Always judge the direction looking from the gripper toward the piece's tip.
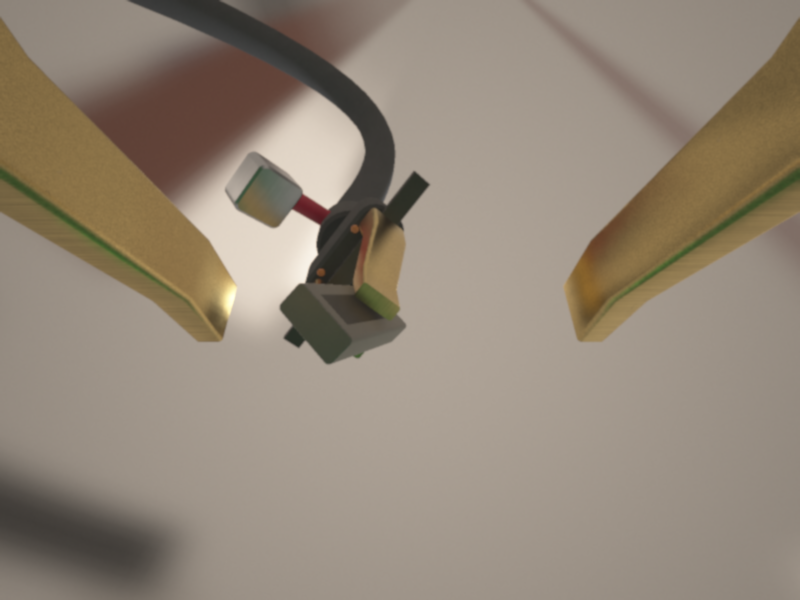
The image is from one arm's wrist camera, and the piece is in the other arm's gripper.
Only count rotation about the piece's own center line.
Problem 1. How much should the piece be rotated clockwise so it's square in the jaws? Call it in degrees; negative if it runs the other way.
5
